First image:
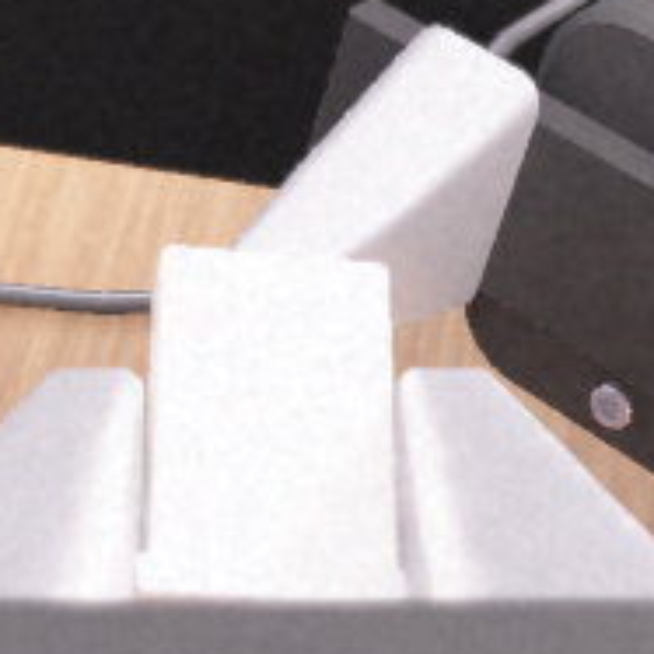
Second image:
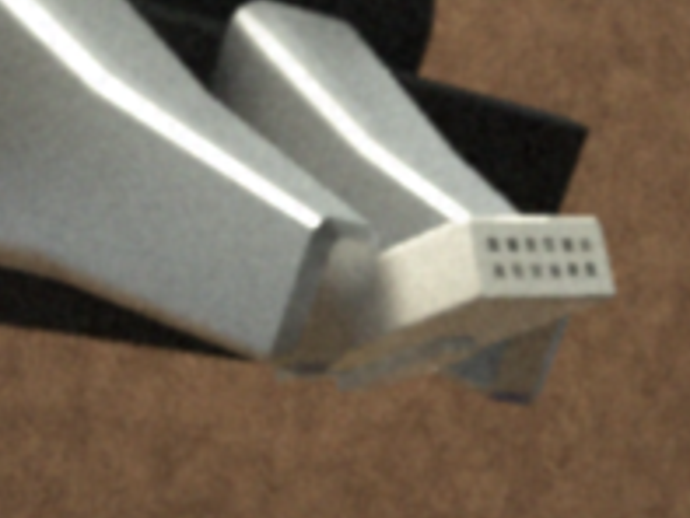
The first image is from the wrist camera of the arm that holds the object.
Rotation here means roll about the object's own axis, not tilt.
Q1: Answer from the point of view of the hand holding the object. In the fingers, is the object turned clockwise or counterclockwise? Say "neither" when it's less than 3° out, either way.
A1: Clockwise
